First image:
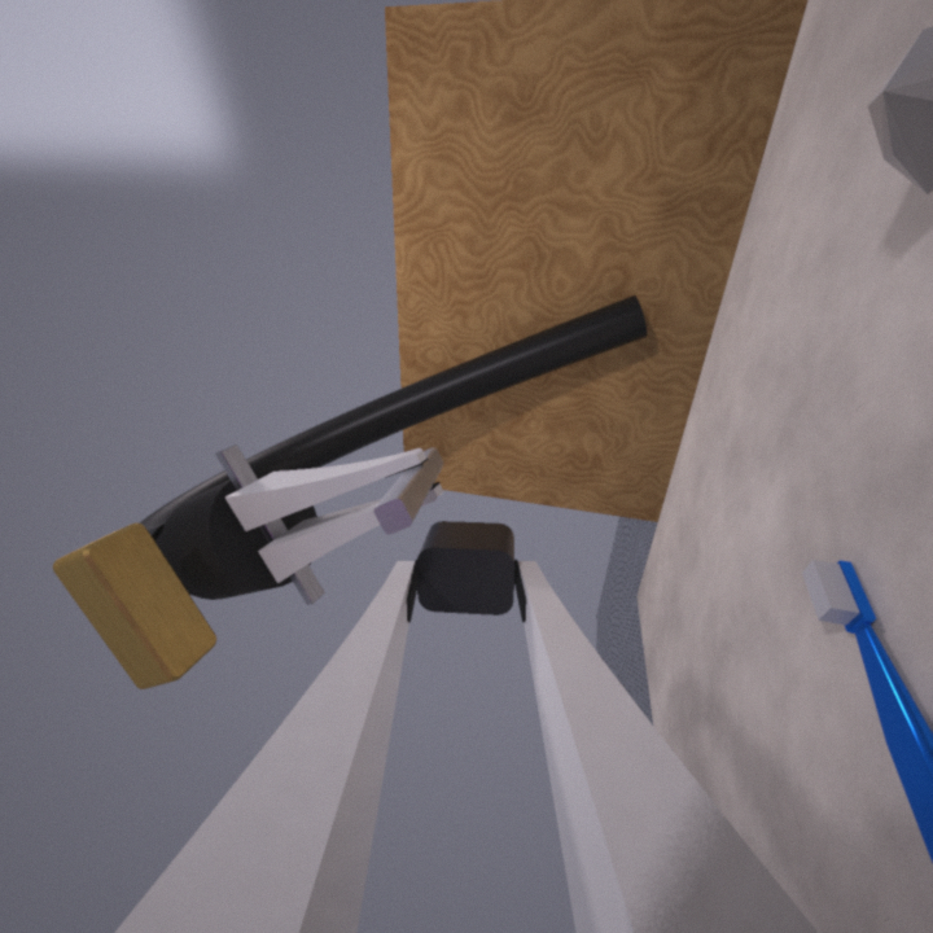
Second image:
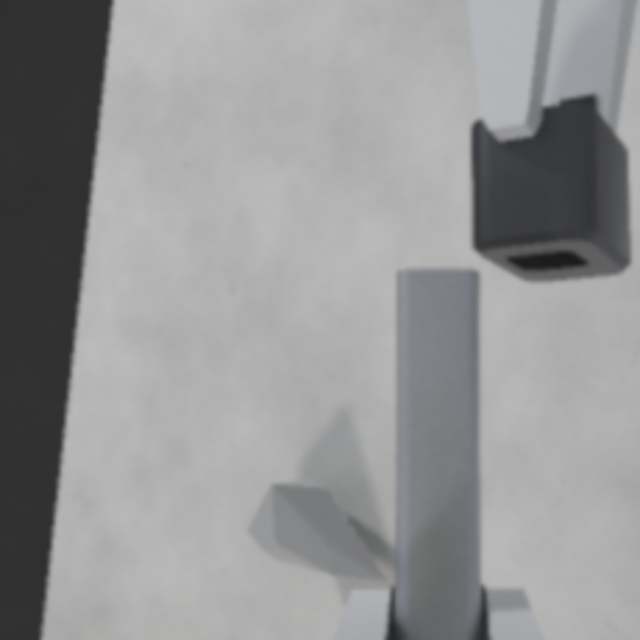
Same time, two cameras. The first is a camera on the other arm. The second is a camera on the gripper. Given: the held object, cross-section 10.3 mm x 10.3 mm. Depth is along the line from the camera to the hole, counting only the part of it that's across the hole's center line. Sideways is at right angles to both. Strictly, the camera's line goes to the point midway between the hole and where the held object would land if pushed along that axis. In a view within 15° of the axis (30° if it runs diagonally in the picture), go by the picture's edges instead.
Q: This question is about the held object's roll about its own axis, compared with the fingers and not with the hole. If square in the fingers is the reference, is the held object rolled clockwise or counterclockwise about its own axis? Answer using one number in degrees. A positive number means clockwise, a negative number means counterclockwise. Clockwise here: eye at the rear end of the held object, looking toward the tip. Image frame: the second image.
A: 0
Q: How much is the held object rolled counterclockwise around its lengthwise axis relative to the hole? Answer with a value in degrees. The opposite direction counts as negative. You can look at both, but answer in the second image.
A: -25
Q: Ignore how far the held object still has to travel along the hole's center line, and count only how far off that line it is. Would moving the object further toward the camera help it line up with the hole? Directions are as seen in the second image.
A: No
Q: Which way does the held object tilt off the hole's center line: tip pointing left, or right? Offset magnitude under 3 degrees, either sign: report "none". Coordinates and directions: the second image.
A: none
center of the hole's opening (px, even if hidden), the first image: [466, 548]
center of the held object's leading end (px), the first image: [393, 516]
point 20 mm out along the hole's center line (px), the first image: [471, 522]
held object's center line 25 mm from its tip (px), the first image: [409, 491]
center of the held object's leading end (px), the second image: [438, 278]
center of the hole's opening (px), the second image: [547, 261]
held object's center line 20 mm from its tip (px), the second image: [438, 434]
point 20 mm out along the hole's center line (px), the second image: [550, 395]
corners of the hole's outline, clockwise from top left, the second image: [500, 257], [571, 249], [593, 265], [526, 272]
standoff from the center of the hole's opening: 0.0069 m
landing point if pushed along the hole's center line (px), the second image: [438, 225]
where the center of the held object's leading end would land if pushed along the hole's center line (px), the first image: [387, 525]
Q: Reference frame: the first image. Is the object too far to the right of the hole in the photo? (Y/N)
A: N
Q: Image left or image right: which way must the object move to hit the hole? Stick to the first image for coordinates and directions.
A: Image right
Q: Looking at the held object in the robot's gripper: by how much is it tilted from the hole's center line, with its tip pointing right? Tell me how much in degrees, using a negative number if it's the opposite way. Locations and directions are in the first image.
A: 0
